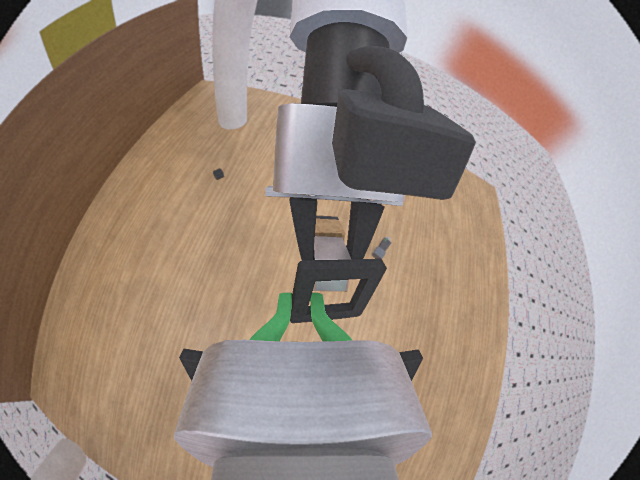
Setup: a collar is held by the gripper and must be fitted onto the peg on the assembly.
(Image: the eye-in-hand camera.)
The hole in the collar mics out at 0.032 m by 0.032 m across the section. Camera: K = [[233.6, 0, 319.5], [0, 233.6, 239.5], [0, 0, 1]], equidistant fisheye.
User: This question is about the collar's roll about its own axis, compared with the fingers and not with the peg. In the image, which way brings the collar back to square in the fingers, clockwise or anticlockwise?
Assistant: anticlockwise

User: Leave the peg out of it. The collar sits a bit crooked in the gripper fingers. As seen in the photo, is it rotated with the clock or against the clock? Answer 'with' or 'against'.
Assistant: with

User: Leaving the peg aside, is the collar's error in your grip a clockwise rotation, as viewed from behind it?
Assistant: Yes

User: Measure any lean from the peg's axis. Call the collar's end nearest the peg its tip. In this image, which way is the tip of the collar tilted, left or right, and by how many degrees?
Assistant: Left, 6 degrees

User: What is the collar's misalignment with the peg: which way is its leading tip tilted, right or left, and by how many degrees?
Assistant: Left, 6 degrees

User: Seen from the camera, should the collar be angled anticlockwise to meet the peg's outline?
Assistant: Yes

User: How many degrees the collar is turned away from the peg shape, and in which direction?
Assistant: 4° clockwise

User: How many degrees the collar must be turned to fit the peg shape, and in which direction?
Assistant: 4° counterclockwise

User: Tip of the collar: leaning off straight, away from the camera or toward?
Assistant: Toward
